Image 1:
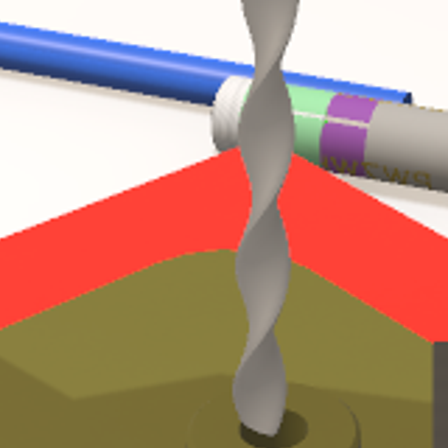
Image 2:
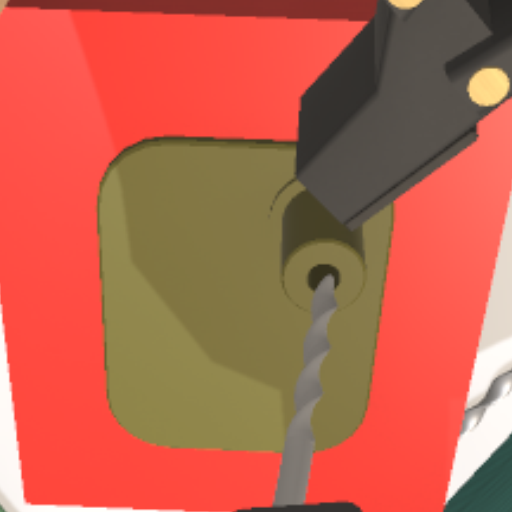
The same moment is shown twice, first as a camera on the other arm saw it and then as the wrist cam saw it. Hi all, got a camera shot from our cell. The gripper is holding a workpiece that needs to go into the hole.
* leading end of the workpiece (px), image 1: (258, 424)
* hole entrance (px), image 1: (273, 428)
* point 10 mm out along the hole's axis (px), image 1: (272, 315)
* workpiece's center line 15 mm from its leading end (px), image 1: (263, 235)
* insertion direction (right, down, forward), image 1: [-0.04, 0.85, 0.52]
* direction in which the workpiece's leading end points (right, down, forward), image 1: [-0.06, 0.92, 0.39]
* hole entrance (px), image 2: (323, 278)
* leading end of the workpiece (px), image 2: (328, 285)
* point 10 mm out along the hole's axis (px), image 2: (324, 315)
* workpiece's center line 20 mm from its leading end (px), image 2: (312, 369)
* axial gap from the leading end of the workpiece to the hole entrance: 0 mm
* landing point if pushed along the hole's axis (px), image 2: (328, 283)
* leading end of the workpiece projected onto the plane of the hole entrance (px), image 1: (258, 428)
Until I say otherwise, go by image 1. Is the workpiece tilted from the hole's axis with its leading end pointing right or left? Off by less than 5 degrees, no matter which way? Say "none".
none
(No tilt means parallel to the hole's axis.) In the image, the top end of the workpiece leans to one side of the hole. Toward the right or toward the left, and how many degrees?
Toward the right, 2°
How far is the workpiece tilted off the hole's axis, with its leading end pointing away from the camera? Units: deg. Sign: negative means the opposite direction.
-8
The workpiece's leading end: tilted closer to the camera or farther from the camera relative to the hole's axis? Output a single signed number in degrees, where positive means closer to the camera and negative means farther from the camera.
8
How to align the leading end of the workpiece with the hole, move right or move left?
right
